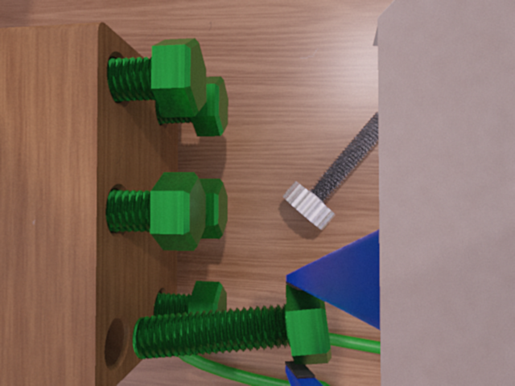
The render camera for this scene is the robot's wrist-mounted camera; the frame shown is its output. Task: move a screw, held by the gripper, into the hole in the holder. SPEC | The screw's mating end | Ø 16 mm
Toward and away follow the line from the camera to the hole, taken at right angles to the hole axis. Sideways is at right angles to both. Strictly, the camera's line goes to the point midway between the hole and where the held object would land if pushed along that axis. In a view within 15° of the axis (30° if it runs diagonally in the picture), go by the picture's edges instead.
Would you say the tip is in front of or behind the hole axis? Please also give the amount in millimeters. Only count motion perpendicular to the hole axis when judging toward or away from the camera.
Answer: 4 mm behind
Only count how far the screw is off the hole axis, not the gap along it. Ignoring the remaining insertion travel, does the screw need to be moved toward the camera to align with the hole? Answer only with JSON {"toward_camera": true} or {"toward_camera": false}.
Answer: {"toward_camera": true}
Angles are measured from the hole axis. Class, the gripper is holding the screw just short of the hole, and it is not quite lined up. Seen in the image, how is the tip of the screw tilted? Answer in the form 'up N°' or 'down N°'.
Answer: down 7°
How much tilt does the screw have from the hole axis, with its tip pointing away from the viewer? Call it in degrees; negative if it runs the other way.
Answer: 3
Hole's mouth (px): (117, 341)
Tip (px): (140, 337)
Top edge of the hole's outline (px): (121, 318)
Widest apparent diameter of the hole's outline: 49 px
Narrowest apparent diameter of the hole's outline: 20 px
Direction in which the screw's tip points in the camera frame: [-0.98, 0.13, 0.13]
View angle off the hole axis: 65°
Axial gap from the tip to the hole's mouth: 7 mm
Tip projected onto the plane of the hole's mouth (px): (123, 336)
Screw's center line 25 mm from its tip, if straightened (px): (204, 341)
